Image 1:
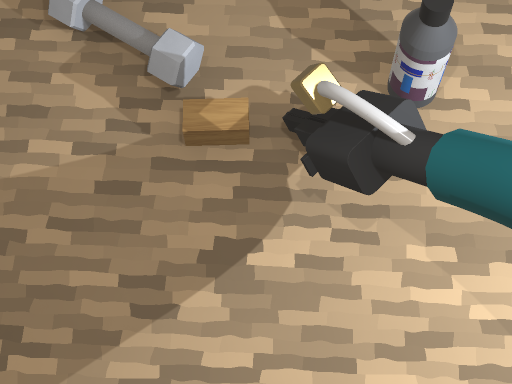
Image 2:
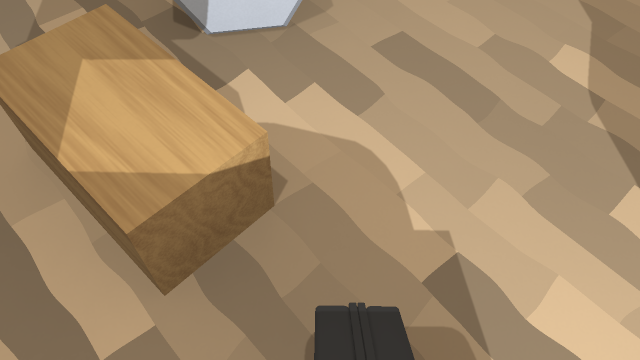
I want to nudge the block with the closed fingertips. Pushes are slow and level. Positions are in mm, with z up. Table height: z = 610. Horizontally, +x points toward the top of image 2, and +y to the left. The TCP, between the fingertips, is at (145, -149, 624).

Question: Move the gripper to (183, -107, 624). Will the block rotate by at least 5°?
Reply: No.
